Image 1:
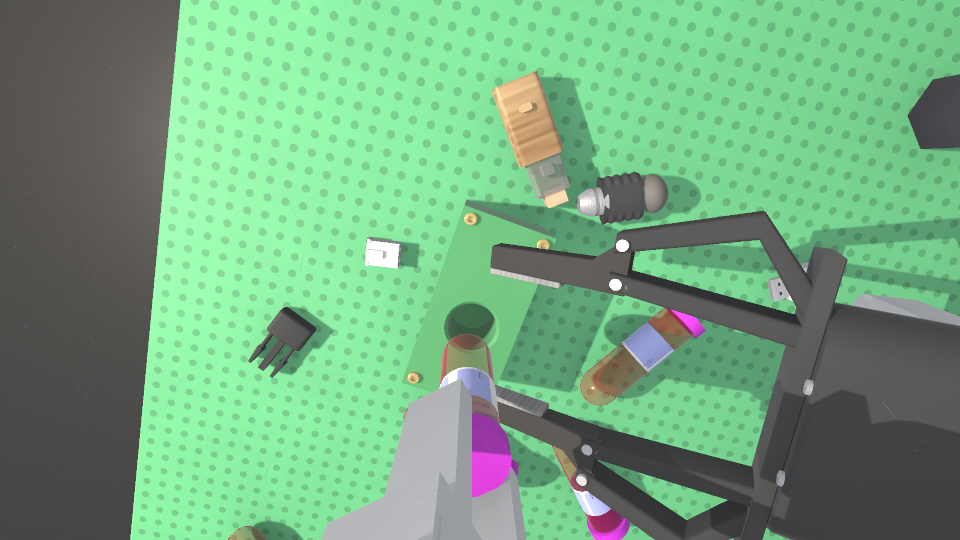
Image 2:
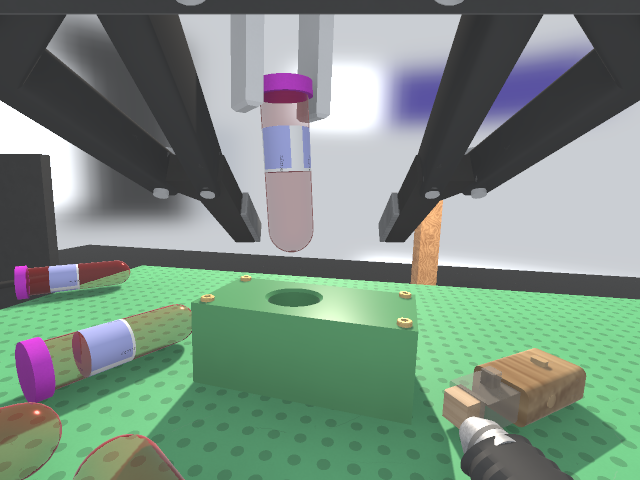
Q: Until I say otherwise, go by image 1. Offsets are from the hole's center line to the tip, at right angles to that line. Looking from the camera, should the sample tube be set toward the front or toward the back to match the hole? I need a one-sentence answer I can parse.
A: It should be set toward the front.

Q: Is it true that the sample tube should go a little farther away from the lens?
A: No

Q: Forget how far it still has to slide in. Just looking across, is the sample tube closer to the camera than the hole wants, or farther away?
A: farther away

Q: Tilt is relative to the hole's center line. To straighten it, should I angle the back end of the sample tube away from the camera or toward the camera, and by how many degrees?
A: Toward the camera, 4 degrees

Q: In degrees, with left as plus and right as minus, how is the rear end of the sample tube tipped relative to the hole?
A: -2°

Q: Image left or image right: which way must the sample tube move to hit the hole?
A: Image right

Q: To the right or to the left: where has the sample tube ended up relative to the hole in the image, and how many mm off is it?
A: To the left, 2.2 mm
